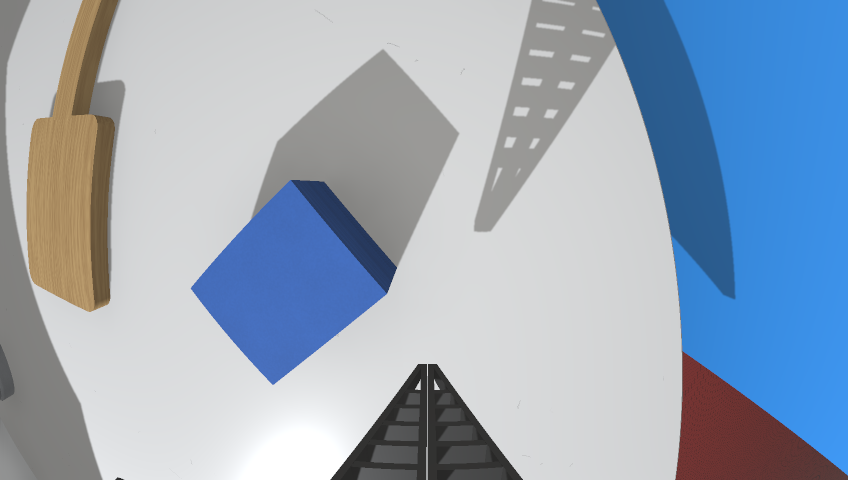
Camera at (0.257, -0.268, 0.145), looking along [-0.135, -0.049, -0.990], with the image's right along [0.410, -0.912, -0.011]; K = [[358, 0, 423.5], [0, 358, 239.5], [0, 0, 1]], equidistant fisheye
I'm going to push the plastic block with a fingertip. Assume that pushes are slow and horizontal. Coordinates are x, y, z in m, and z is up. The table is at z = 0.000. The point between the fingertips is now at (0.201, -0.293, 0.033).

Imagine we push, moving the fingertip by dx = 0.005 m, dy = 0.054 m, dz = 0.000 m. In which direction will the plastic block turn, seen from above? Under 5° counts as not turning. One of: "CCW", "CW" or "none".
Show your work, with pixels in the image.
The push goes from (427, 369) to (289, 293).
In the image, it goes mostly left.
The center of mass is at (296, 278). Projected to the push's height, it's at (282, 288).
The push's line passes through the center of mass.
Pushing left, through the center of mass, slides it with almost no turn.
Answer: none

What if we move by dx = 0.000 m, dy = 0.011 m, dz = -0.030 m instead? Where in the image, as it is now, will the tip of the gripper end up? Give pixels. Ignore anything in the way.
(402, 325)

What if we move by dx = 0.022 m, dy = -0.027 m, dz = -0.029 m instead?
(508, 315)

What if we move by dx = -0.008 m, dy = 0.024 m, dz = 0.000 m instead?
(355, 360)
